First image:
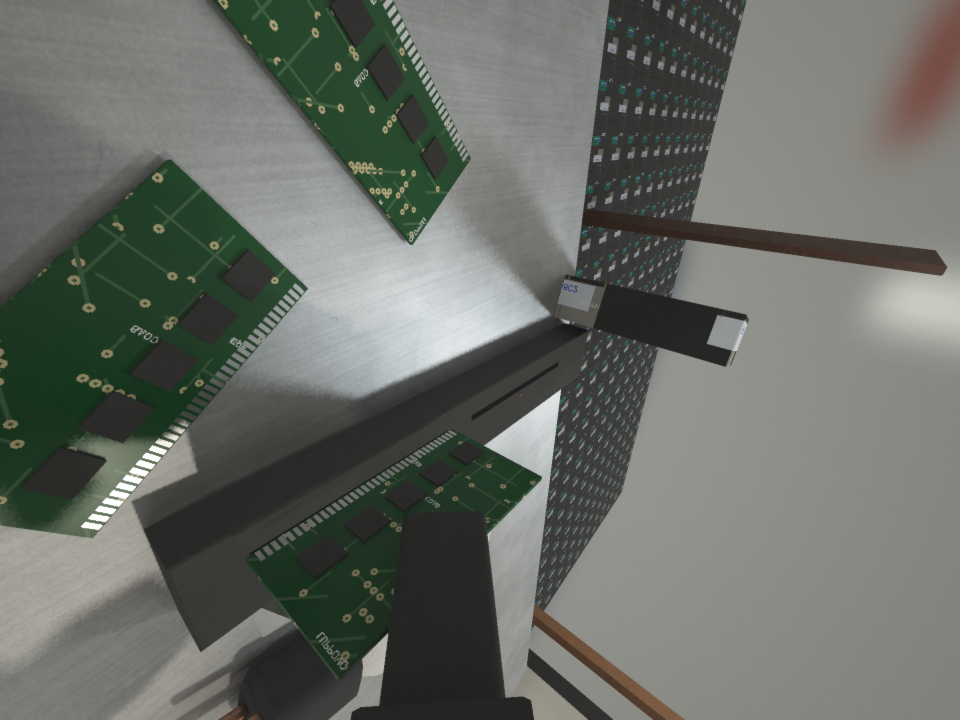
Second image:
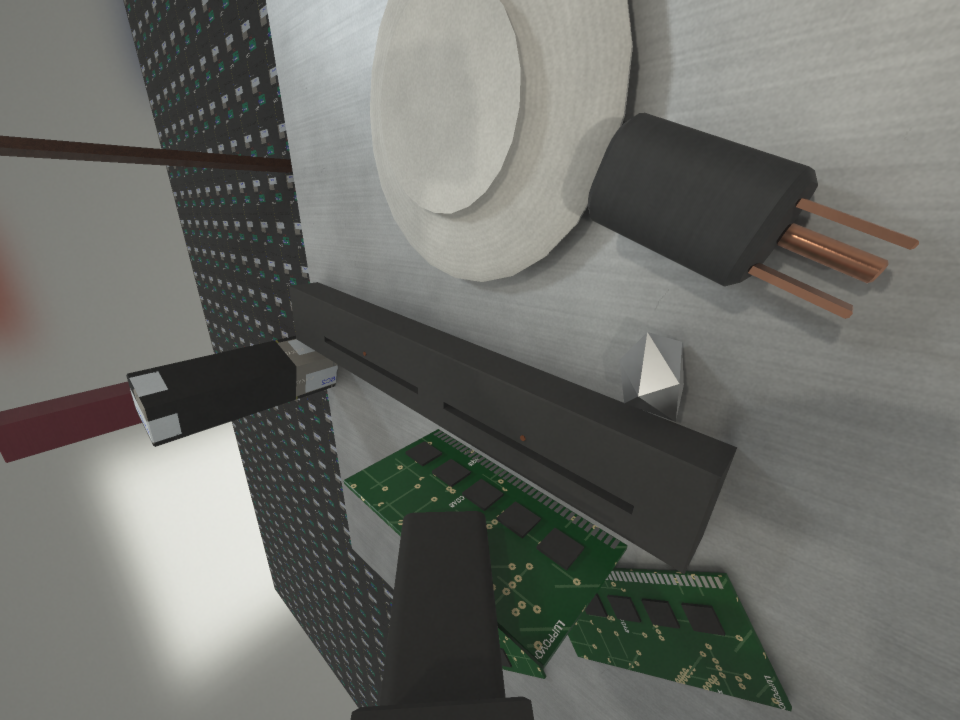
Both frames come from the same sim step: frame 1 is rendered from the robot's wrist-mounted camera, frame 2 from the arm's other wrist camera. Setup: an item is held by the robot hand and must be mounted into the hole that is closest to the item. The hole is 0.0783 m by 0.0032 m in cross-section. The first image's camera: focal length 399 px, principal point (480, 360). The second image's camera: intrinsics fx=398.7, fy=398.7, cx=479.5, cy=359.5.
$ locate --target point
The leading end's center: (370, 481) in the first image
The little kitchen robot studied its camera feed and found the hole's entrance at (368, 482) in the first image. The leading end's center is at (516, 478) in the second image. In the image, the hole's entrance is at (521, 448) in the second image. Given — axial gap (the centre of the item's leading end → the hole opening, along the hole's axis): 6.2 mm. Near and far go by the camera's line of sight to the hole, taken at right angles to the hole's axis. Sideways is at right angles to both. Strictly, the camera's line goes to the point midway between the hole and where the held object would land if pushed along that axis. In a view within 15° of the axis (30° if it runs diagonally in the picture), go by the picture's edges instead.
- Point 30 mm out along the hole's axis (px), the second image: (459, 492)
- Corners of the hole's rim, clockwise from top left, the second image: (443, 401), (633, 505), (631, 514), (443, 408)
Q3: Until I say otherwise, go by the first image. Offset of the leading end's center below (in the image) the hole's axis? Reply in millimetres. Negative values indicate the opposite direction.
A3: -1
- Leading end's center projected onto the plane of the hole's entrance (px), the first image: (358, 472)
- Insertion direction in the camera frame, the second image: [0.67, -0.27, 0.69]
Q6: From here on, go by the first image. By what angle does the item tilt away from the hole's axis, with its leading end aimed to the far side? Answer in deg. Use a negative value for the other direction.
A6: 1.0
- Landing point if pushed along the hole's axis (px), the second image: (527, 470)
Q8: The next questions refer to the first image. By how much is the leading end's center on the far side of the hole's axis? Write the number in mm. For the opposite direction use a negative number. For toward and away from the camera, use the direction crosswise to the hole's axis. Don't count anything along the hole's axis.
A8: -8
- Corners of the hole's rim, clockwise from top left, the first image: (249, 553), (447, 430), (446, 437), (252, 561)
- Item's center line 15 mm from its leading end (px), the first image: (401, 504)
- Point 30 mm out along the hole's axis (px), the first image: (430, 531)
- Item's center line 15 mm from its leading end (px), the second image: (486, 502)
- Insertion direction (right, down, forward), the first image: [-0.77, -0.32, 0.55]
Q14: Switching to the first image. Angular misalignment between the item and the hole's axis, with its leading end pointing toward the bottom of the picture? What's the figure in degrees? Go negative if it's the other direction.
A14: 0.7
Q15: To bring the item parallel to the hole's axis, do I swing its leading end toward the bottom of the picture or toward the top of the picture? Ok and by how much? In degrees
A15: Up, 0.7°
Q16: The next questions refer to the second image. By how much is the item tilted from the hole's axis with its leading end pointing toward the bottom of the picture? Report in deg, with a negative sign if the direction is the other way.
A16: -0.7
